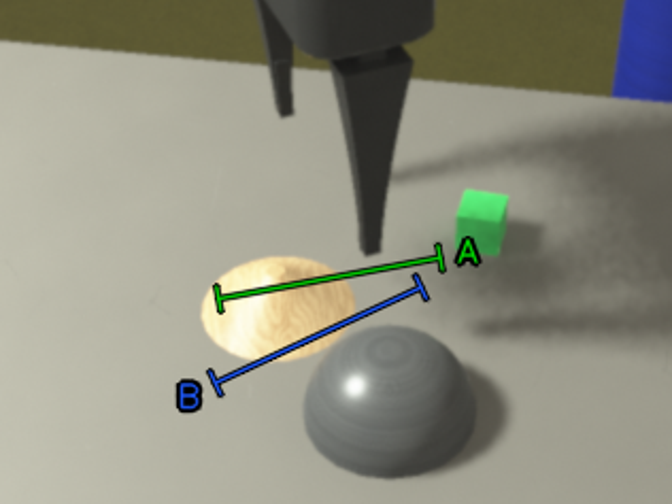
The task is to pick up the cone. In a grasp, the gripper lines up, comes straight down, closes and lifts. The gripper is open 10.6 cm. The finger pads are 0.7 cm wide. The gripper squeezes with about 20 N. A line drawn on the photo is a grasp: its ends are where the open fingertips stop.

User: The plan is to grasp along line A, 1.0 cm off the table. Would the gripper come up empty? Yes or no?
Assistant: Yes
